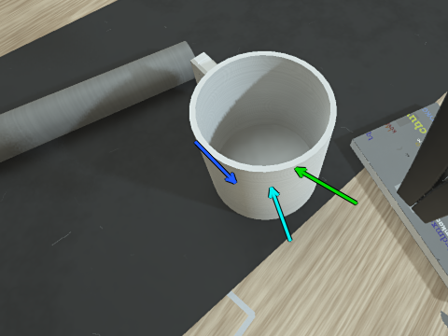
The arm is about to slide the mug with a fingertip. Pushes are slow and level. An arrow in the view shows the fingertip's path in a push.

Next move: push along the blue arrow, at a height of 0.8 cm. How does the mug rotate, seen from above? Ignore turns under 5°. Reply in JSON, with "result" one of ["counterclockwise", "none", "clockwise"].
{"result": "counterclockwise"}
